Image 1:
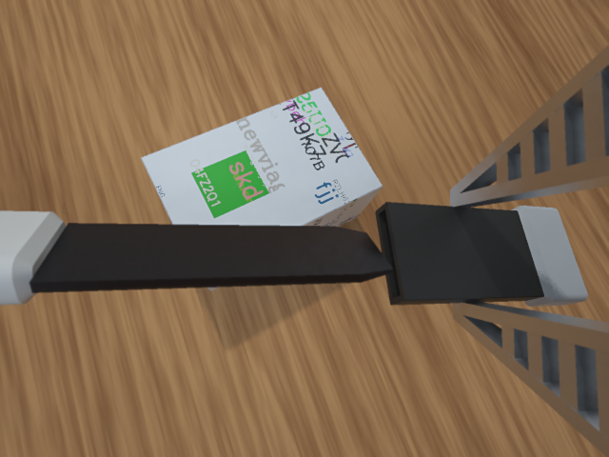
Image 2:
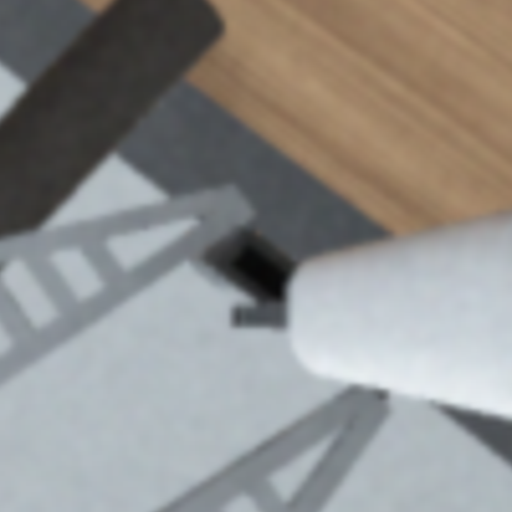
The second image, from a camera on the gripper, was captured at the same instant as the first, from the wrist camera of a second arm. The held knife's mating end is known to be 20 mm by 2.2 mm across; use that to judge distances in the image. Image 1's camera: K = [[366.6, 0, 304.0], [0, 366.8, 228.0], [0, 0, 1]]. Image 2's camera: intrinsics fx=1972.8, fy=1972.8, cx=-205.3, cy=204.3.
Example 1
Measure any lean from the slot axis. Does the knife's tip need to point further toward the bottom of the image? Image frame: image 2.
No
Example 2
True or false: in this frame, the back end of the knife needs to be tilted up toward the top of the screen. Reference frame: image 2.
False
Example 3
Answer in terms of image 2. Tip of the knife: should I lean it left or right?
Right.
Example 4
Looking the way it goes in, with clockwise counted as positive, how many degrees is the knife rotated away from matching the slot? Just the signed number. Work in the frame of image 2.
-39
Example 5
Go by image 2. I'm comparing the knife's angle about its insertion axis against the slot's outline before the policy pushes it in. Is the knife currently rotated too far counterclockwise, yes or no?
Yes.
